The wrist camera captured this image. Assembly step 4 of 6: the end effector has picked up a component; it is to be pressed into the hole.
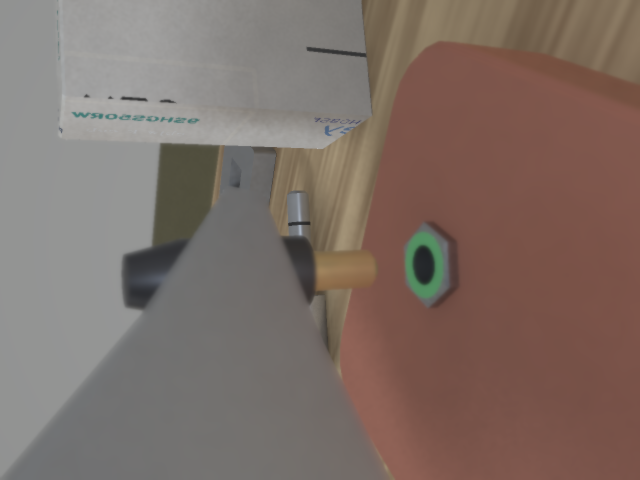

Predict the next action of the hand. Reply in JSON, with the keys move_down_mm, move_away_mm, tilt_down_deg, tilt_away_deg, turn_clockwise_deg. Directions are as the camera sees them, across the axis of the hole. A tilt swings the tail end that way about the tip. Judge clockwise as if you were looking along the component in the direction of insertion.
{"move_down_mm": -0.1, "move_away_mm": 0.2, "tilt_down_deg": 0, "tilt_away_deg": 0, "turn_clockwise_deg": 0}
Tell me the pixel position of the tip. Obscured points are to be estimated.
(371, 268)
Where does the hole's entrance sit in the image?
(423, 265)
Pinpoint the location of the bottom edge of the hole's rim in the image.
(424, 285)
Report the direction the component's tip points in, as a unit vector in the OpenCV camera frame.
[0.91, -0.03, 0.41]
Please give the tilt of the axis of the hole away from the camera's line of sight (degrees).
56°
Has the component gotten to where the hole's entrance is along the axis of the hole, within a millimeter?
no
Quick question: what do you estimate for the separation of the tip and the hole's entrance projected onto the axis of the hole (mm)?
9 mm
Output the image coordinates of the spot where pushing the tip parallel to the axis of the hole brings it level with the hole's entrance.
(424, 265)
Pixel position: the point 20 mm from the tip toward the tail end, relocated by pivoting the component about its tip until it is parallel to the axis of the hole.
(239, 275)
